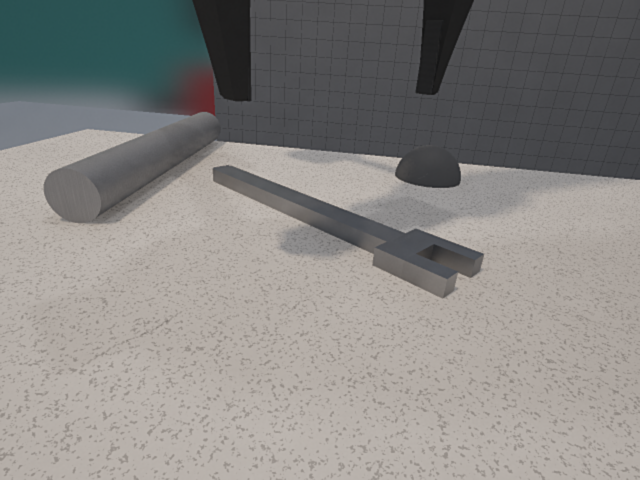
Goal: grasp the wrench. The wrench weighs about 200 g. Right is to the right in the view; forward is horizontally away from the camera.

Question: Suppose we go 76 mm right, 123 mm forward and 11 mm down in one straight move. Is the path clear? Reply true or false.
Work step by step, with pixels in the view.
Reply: Path of the gripper's tip: (350, 96) to (440, 101)
Height above the table: 65 mm to 54 mm
Nothing is in the way.
Answer: true
